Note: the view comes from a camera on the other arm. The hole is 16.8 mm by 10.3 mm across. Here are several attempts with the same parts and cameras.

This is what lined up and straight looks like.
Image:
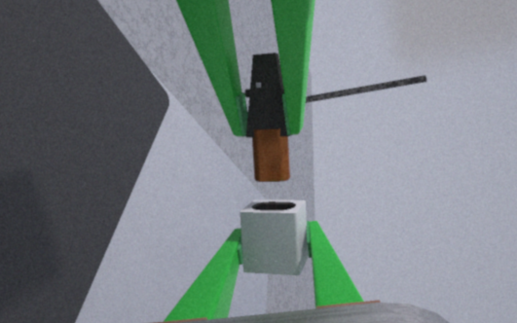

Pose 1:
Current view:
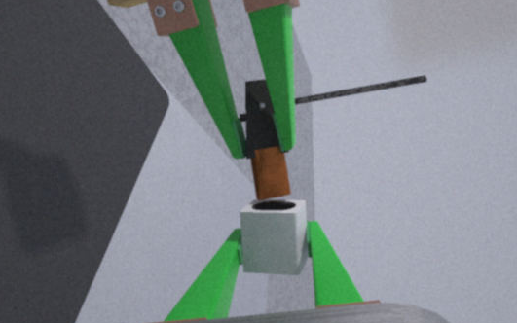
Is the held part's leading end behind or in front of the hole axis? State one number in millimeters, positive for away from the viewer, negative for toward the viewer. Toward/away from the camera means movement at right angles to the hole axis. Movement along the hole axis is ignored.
6

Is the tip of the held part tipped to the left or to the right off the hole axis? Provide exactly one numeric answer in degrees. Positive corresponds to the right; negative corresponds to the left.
6

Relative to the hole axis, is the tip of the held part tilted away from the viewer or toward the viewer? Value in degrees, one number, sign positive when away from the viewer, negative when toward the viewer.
-9

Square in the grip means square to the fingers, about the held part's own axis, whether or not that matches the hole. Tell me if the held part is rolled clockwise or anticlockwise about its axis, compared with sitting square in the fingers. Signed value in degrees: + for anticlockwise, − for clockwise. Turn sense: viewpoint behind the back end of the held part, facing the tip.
26

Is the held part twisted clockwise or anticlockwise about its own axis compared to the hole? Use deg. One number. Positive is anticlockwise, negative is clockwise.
26
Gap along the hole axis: 2 mm

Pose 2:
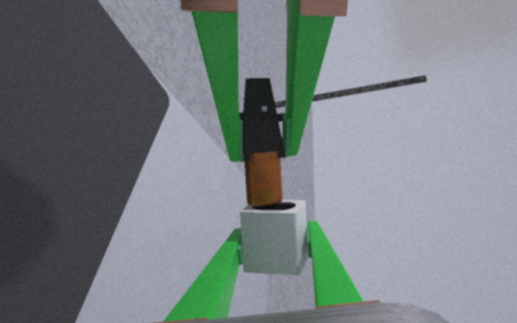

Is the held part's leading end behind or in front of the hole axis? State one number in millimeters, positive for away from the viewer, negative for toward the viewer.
1

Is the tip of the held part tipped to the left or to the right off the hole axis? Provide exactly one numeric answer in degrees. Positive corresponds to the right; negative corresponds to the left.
0

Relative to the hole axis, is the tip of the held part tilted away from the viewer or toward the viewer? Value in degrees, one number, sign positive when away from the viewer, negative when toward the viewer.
-2

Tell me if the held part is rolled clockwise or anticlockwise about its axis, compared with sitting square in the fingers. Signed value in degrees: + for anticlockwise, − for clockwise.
0

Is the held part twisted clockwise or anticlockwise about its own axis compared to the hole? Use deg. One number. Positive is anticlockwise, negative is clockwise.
31
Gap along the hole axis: 2 mm

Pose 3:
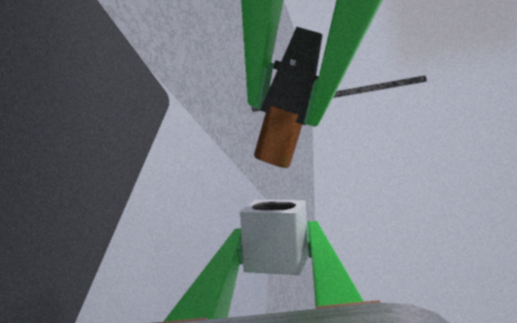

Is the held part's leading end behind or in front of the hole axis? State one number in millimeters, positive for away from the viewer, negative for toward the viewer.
-8

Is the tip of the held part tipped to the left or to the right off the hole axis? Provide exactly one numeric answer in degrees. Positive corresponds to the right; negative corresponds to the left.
-19

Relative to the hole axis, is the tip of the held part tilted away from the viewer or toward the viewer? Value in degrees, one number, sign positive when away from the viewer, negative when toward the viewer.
8

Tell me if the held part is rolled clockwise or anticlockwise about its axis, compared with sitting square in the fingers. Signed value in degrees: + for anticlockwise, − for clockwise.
0

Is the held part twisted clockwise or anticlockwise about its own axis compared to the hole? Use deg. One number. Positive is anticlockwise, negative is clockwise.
0
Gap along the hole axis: 20 mm

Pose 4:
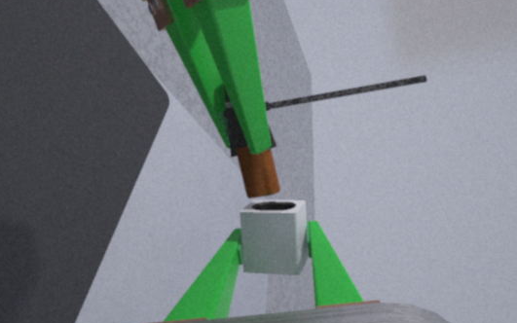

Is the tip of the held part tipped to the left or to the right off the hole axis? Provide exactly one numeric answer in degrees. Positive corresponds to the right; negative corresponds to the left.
10

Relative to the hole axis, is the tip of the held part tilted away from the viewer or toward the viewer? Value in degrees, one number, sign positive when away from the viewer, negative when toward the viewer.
-3

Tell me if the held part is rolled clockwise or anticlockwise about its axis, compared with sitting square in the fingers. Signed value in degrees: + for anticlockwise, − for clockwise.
31

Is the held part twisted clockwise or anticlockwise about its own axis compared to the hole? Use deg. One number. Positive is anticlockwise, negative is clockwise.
-10
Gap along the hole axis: 5 mm

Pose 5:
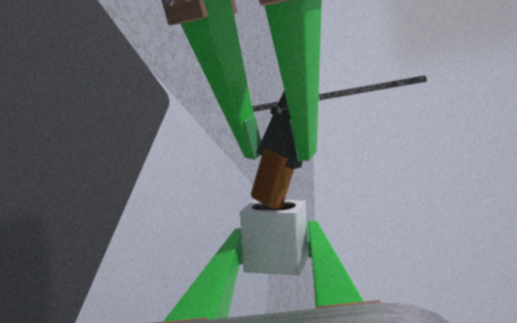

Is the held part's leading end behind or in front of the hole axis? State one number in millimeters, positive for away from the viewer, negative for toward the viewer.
-1

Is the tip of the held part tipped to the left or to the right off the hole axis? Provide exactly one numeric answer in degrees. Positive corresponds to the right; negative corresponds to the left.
-19

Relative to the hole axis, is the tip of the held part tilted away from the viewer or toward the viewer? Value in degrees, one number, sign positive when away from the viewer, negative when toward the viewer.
8

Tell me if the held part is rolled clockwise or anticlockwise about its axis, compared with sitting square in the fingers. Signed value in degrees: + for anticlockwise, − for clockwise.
1

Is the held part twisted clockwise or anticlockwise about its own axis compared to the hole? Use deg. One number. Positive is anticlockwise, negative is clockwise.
-15
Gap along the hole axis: 3 mm

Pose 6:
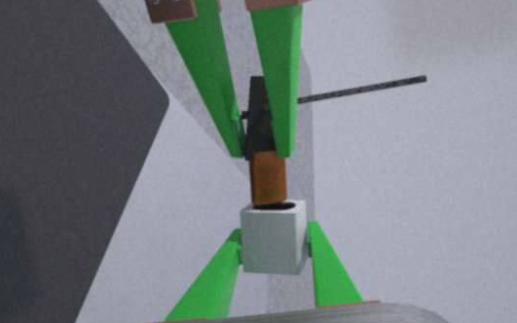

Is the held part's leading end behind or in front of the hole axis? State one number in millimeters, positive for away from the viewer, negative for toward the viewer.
1

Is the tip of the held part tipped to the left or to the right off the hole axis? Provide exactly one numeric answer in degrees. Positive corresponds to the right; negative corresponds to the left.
0

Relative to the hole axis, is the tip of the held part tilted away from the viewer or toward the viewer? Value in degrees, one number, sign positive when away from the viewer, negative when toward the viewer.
0

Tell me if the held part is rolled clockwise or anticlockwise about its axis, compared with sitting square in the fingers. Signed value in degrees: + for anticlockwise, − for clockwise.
31

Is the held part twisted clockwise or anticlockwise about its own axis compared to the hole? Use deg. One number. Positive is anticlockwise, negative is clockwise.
27
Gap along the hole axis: 2 mm

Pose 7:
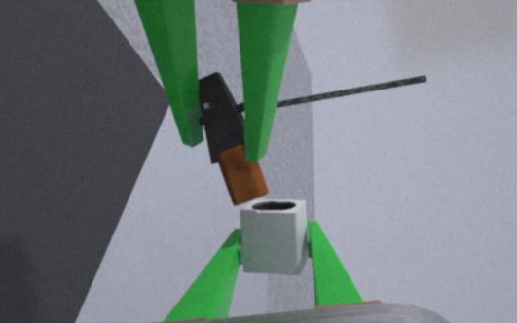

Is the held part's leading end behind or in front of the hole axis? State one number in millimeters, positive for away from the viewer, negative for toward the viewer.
-8

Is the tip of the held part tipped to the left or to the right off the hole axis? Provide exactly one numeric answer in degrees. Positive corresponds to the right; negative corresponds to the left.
17

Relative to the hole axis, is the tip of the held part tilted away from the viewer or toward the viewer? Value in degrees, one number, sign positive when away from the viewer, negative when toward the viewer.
-10

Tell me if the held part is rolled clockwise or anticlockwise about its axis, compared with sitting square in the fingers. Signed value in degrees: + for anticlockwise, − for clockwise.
12

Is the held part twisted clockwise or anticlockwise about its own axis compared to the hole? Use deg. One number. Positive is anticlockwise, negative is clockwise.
2
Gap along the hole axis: 6 mm
